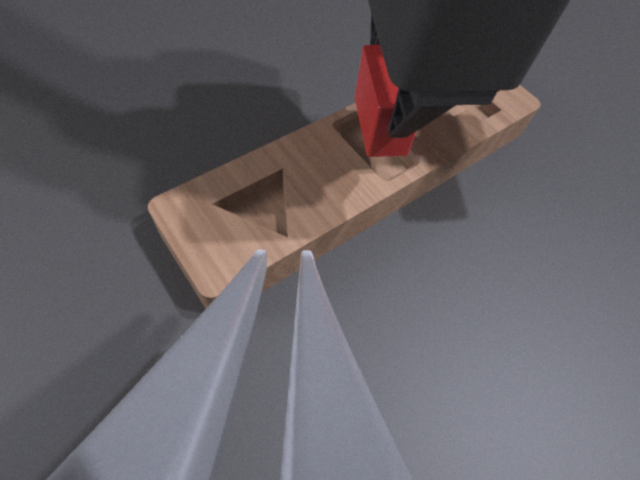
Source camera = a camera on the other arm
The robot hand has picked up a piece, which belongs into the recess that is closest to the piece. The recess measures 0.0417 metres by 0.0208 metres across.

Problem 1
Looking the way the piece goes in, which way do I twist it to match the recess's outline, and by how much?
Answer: Counterclockwise, 29°
